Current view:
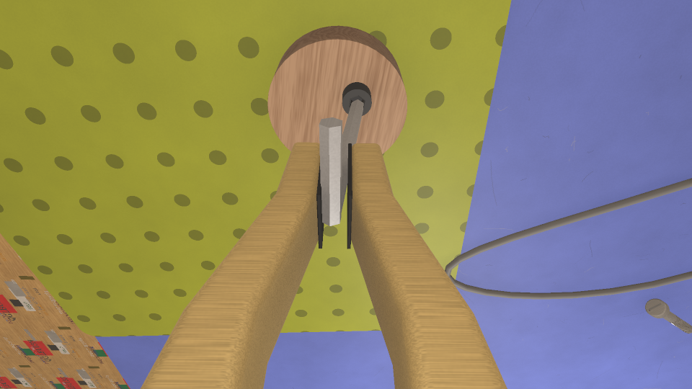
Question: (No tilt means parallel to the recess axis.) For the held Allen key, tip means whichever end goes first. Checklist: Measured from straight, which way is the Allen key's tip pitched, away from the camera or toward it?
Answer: The tip is pitched 3° away from the camera.
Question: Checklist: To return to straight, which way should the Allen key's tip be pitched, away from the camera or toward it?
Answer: The tip should be pitched 3° toward the camera.
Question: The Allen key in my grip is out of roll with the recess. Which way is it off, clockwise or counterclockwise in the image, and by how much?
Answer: Counterclockwise, by 8°.
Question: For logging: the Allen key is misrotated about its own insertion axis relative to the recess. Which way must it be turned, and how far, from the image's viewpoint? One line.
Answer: clockwise 8 degrees
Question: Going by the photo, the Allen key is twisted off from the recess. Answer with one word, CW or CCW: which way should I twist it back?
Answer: CW
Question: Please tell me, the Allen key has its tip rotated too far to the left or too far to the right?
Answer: Too far to the right.
